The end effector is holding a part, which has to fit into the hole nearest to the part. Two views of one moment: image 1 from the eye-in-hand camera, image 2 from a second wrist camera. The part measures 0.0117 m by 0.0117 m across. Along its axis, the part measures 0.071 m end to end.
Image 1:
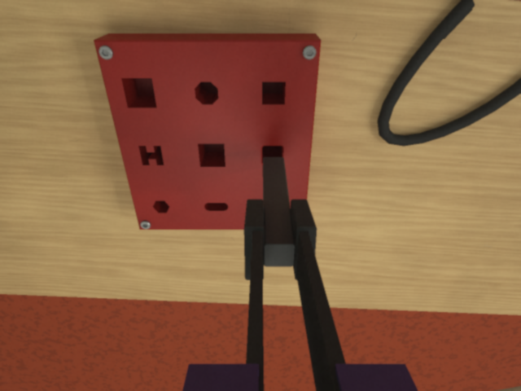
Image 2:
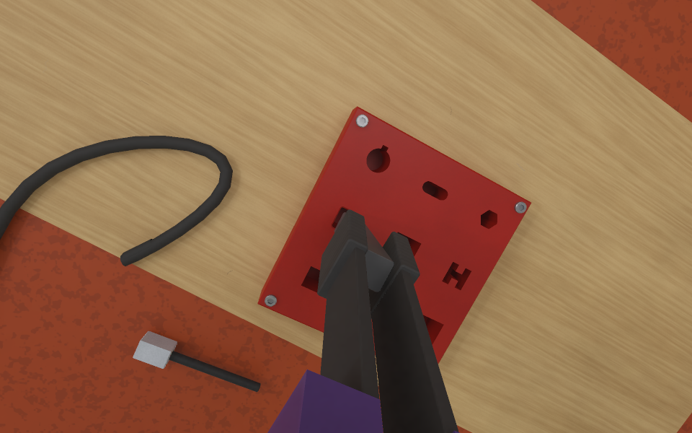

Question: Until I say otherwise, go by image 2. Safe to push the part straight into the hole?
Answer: Yes. It's lined up and straight, so push it straight in.
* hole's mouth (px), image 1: [272, 155]
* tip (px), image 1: [273, 166]
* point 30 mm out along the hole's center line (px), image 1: [274, 182]
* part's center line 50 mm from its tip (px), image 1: [276, 221]
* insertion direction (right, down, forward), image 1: [0.00, -0.55, 0.84]
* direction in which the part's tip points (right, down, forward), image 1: [0.00, -0.55, 0.84]
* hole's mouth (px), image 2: [346, 221]
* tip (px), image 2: [348, 226]
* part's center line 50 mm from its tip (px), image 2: [362, 253]
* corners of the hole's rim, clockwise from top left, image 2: [341, 206], [361, 216], [351, 236], [331, 226]
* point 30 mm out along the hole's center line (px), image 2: [353, 234]
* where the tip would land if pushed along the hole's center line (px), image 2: [346, 221]
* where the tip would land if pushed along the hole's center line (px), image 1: [272, 155]
